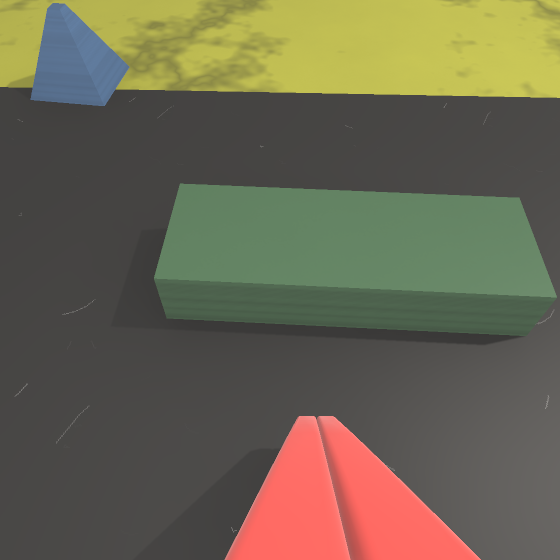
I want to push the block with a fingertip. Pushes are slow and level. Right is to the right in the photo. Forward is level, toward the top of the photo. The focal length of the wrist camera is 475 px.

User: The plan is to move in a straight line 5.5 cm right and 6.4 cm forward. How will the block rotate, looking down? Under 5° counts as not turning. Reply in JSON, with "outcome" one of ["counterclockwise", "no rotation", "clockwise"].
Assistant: {"outcome": "counterclockwise"}

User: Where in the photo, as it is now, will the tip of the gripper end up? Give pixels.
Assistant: (467, 251)
